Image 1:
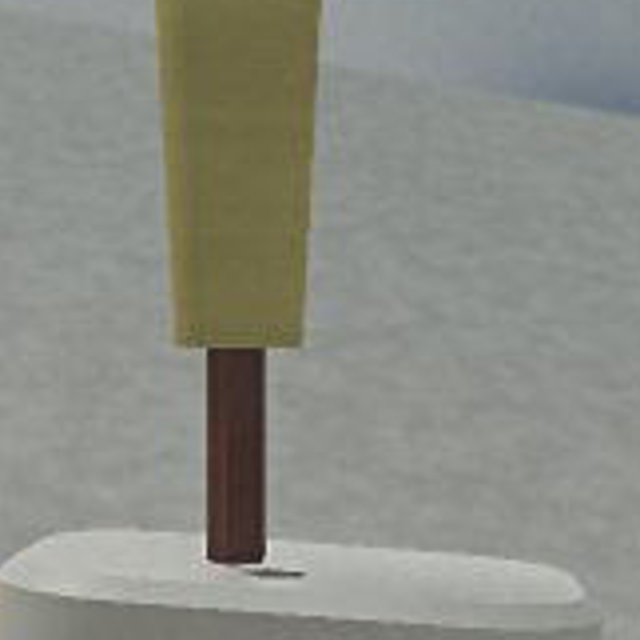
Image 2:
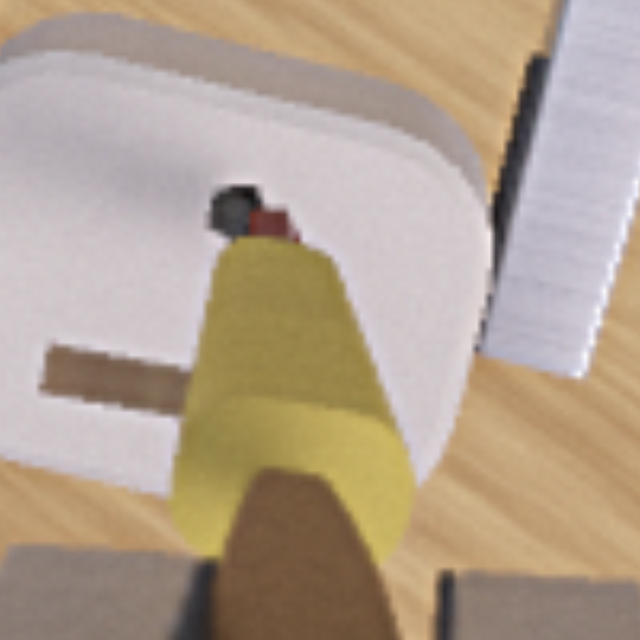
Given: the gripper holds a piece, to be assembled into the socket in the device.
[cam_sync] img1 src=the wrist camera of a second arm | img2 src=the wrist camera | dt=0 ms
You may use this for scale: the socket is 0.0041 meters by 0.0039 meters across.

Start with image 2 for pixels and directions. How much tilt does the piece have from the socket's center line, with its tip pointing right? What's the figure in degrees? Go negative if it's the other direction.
-4
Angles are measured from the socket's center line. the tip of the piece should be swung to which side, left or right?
right
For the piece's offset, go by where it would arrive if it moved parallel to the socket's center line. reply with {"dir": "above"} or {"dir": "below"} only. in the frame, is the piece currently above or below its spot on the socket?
{"dir": "below"}
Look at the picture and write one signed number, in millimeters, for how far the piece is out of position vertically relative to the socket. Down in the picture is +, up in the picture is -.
+1 mm
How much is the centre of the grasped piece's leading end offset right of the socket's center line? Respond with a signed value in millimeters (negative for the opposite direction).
2
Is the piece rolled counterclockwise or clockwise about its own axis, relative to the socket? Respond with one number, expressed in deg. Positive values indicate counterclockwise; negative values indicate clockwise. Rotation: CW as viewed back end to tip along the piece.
2
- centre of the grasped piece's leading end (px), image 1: (238, 562)
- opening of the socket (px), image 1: (275, 573)
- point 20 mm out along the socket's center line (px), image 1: (302, 225)
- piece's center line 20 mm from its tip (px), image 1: (238, 213)
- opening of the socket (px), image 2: (238, 214)
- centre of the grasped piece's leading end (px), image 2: (271, 230)
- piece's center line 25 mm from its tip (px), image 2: (280, 350)
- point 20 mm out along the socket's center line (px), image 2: (213, 299)
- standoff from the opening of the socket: 0 mm
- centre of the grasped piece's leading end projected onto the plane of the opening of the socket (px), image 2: (271, 229)
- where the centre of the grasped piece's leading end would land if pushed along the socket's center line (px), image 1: (238, 570)
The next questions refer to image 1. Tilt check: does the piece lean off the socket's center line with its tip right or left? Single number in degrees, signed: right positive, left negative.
4
